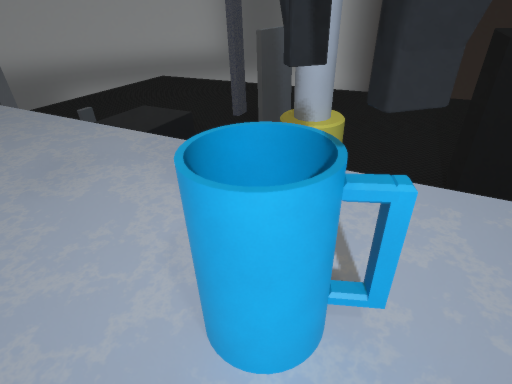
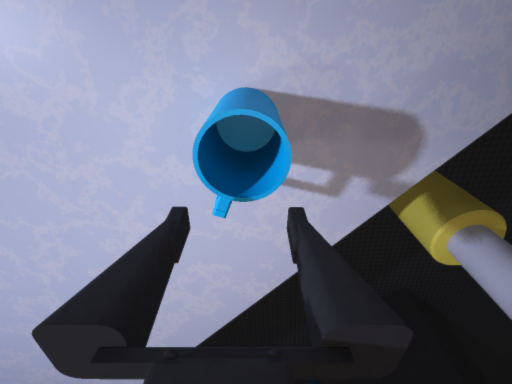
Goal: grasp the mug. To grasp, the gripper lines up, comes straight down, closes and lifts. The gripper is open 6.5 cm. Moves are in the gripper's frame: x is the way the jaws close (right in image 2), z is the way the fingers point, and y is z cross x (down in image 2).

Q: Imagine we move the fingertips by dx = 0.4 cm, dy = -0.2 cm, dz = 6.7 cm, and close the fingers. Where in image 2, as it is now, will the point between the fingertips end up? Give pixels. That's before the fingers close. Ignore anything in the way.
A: (246, 172)

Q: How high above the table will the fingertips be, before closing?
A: 6.0 cm

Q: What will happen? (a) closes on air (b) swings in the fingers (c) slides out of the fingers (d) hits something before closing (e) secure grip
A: e

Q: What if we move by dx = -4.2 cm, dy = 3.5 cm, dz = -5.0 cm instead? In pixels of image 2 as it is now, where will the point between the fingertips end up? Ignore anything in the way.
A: (160, 321)

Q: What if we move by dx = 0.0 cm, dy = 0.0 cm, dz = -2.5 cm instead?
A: (236, 244)
